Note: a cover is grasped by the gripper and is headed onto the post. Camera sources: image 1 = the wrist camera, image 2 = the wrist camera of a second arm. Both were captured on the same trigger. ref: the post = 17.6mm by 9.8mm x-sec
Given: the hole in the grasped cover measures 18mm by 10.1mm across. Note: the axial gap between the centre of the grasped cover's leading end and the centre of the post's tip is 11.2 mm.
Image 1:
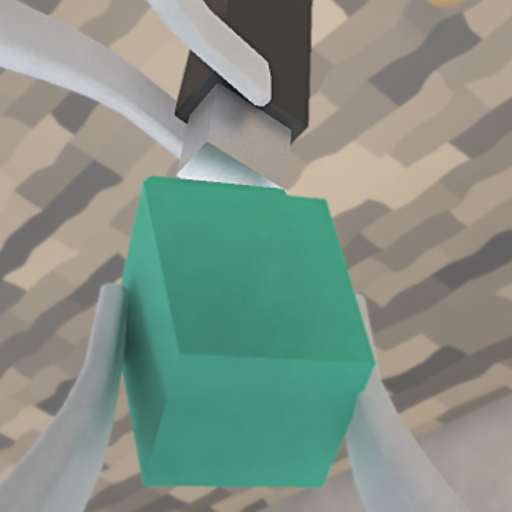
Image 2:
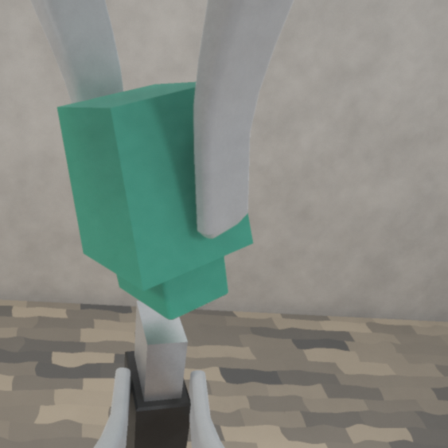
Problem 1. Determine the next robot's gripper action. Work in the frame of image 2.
Tilt the cover's tail end 13 deg right and 7 deg to the near side, pivoting on its leading end. Roll it 22 deg clockwise, as seen from its tail end. Shift the cover 0.2 cm left and 0.3 cm to the far side. Then guide it straight on.

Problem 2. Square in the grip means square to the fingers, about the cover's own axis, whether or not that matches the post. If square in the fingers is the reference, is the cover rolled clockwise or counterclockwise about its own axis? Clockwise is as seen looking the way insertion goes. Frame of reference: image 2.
clockwise
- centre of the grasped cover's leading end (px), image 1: (207, 220)
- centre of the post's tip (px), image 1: (231, 183)
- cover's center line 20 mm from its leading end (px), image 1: (226, 301)
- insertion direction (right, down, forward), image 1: [0.09, -0.59, 0.81]
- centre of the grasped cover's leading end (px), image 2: (171, 290)
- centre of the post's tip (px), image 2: (160, 320)
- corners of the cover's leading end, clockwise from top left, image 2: (117, 287), (172, 264), (230, 293), (170, 322)
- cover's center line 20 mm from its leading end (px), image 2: (156, 208)
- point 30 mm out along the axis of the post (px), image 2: (168, 211)
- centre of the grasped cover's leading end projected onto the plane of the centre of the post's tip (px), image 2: (167, 327)
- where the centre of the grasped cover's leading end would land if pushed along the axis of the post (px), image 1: (214, 179)

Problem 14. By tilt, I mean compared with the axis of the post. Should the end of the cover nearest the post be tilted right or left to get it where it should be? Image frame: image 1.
right

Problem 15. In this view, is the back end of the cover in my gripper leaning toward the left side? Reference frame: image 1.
No
